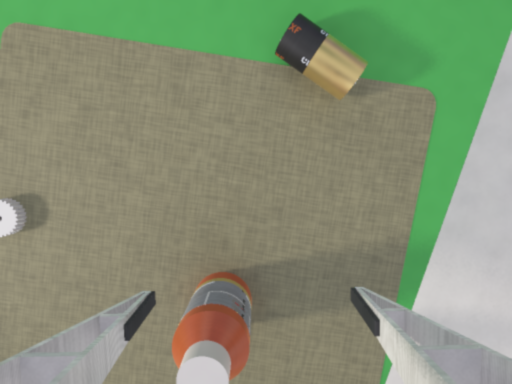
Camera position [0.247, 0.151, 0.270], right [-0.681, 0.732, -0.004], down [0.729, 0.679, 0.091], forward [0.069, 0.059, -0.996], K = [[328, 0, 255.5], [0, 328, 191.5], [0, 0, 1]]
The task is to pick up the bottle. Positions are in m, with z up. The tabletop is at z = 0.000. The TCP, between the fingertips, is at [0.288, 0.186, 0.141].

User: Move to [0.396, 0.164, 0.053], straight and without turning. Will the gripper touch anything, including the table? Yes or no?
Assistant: Yes

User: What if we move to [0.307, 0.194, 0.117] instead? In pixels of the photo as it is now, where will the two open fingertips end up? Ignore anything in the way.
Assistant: [155, 314] and [318, 311]

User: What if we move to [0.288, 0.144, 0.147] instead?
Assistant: [68, 231] and [275, 226]

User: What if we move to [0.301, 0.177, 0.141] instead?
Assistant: [116, 304] and [309, 301]
